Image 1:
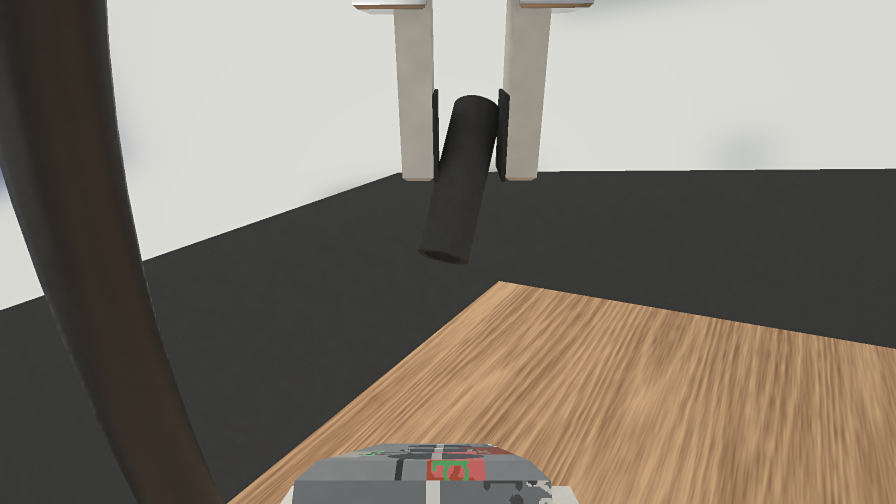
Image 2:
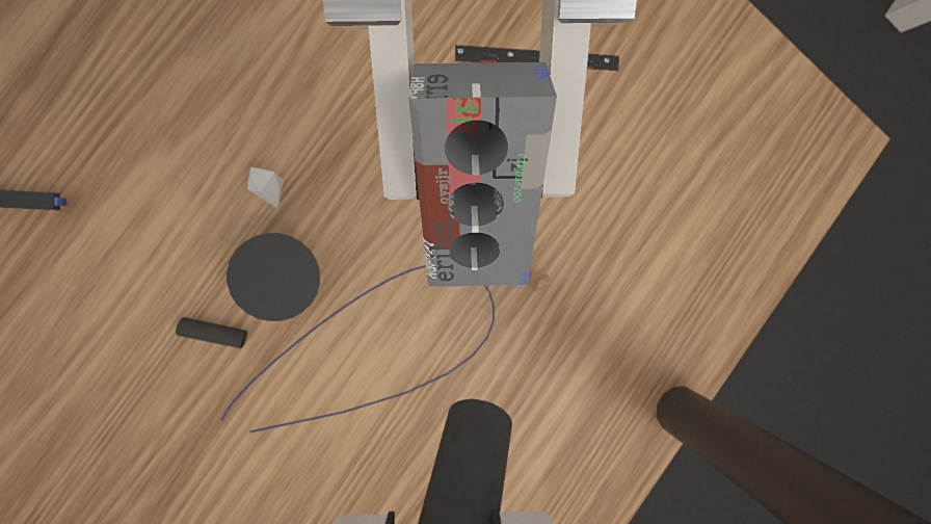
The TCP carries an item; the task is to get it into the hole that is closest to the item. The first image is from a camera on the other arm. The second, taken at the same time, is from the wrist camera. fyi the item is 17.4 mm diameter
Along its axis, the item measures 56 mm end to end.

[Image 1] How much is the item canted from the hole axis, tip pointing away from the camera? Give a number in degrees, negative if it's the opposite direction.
10
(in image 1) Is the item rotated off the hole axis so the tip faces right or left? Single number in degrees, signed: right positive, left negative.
-13
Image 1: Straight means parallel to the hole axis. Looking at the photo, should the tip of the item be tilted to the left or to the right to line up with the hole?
To the right.
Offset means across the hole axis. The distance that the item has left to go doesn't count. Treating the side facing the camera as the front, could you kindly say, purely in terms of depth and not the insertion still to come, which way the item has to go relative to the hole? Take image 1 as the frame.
Toward the front
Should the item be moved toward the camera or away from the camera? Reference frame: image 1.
toward the camera
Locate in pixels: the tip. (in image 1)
(442, 257)
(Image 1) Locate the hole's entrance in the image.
(439, 446)
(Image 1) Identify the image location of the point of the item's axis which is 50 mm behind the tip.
(474, 123)
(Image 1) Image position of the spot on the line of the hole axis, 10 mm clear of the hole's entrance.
(440, 406)
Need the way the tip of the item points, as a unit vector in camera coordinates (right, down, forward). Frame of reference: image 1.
[-0.22, 0.95, -0.20]
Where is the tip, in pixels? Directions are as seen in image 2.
(479, 419)
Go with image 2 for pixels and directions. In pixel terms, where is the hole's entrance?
(474, 250)
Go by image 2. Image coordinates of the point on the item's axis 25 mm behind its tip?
(459, 516)
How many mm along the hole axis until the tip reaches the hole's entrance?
57.0 mm
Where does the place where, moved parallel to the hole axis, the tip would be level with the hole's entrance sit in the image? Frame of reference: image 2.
(473, 262)
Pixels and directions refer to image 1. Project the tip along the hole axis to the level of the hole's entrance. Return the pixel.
(441, 445)
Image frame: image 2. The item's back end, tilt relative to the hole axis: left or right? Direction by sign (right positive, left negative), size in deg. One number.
-12
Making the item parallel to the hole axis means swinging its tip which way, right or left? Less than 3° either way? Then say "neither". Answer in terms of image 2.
Left
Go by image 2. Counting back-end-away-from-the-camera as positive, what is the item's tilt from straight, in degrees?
-11 degrees
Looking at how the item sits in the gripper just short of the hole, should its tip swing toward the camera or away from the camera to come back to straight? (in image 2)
Its tip should swing 11° toward the camera.
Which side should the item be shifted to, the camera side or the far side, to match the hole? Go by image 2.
The camera side, 5.7 mm.
